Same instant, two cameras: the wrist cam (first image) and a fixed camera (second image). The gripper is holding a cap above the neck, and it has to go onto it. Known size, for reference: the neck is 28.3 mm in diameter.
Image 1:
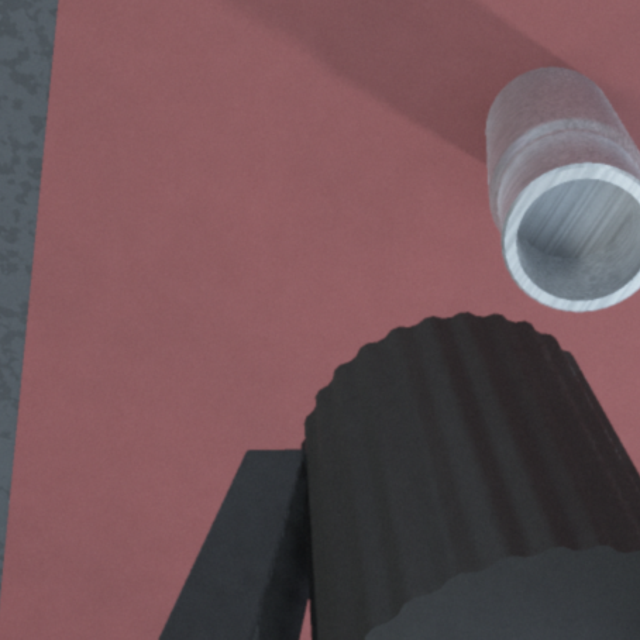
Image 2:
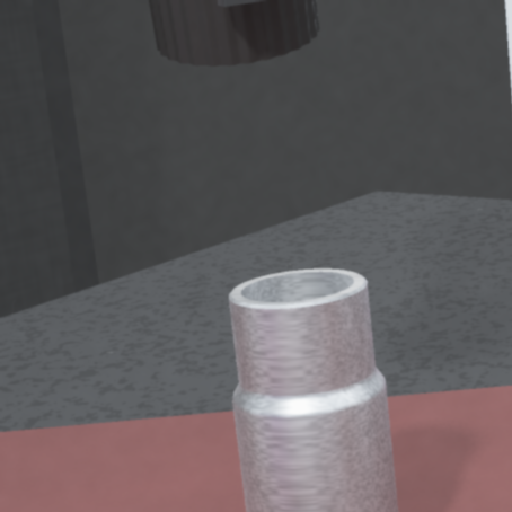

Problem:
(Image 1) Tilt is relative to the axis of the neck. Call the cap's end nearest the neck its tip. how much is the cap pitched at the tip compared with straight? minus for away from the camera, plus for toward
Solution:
+6.3°
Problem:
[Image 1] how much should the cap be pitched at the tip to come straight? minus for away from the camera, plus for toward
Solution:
-6.3°
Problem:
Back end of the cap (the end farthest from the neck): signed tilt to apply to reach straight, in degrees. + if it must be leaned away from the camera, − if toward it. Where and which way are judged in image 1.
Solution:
-6.3°
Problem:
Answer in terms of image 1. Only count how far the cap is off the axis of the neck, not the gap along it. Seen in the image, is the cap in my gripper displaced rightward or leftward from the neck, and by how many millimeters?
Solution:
Leftward, 21.5 mm
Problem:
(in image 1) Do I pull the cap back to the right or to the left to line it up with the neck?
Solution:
right
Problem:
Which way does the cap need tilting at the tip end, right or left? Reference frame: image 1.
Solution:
Right
